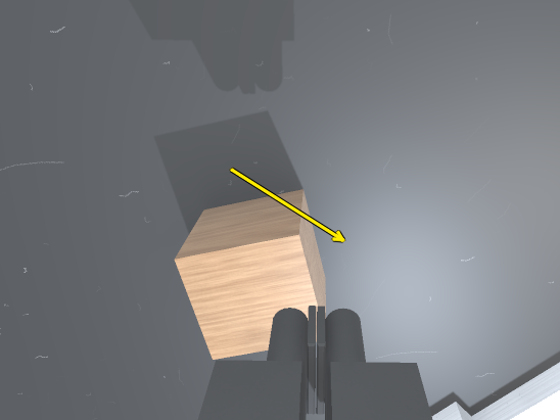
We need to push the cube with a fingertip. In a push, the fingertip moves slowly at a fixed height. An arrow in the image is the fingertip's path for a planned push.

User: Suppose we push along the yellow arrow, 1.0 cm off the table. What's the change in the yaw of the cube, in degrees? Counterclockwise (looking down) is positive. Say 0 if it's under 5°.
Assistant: -24
